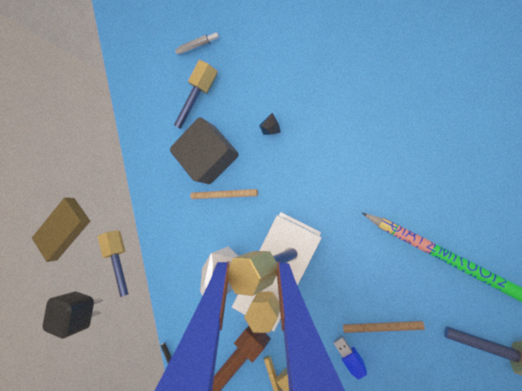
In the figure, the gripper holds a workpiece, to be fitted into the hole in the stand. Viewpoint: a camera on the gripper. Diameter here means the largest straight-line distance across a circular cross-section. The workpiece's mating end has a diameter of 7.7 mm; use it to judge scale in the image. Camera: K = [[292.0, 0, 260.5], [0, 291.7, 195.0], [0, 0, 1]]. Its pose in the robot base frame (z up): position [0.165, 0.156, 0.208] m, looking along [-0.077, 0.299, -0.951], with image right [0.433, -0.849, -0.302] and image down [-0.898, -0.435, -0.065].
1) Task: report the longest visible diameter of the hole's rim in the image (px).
14
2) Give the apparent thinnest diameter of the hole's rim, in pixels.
13
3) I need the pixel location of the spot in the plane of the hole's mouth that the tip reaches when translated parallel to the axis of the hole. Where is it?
(293, 251)
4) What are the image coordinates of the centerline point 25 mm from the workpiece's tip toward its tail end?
(276, 261)
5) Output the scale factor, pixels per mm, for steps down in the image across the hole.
1.4
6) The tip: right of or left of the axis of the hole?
right
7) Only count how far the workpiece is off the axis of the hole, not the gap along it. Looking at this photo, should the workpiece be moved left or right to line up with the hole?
It should be moved left.
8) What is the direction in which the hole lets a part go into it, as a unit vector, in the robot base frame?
[0.00, 0.15, -0.99]
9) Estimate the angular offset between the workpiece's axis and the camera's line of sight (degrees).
27
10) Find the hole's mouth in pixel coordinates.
(290, 255)
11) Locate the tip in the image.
(292, 253)
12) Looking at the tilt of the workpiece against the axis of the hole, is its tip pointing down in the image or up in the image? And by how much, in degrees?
1 degree up
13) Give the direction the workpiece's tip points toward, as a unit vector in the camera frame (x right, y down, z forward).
[0.50, -0.02, 0.86]
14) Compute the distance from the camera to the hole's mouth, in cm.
21.9 cm
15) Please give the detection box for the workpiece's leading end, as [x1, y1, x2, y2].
[287, 248, 297, 259]
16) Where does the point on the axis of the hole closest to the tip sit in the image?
(289, 257)
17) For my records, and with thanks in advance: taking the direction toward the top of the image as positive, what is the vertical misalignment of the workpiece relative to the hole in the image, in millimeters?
+3.0 mm
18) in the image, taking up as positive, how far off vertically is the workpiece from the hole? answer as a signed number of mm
+3.0 mm
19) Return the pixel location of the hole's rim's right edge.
(297, 255)
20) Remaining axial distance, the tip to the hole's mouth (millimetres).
Can't tell exactly from nearly end-on: probably 0 to 12 mm. A look from the side would help.
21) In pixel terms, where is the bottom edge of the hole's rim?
(290, 261)
